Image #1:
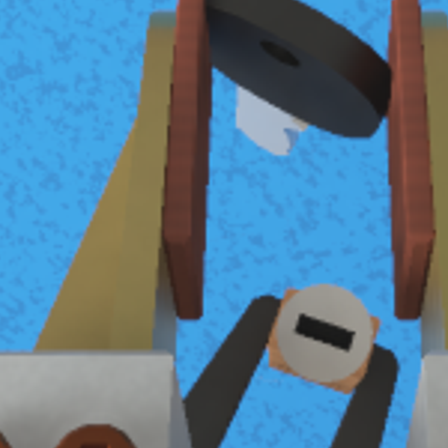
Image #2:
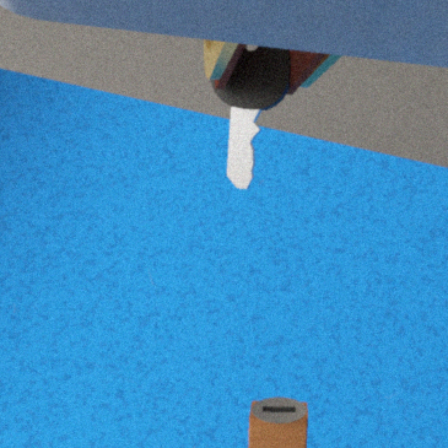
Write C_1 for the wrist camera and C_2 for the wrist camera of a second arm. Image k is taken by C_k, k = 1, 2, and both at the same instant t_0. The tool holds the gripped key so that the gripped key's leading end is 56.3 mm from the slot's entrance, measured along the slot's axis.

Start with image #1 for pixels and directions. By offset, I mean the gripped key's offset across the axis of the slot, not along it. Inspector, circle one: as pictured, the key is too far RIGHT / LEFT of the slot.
Left
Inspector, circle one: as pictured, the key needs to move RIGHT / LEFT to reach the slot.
Right
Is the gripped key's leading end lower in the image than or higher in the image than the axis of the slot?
Higher
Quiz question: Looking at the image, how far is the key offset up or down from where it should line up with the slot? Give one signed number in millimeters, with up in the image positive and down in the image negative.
+14.3 mm
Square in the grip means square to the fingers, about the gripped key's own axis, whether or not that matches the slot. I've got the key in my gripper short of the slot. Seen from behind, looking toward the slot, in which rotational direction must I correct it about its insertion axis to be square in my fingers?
Counter-clockwise
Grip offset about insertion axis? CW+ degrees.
+29°
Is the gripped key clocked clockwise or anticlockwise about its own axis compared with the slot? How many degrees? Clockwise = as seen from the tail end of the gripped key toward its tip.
10° clockwise
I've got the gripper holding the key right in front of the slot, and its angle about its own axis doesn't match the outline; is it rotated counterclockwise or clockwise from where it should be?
It's rotated 10° clockwise from where it should be.
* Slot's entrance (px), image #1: [324, 332]
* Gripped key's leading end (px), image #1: [273, 140]
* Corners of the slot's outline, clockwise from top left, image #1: [300, 313], [355, 332], [349, 352], [293, 332]
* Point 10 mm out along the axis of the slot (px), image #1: [327, 323]
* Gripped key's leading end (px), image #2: [242, 188]
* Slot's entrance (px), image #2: [279, 409]
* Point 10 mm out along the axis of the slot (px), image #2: [280, 373]
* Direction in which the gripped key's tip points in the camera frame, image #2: [-0.09, 0.98, 0.15]
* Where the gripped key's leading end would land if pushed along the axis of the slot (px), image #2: [237, 390]
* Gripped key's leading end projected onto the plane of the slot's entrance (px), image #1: [272, 236]
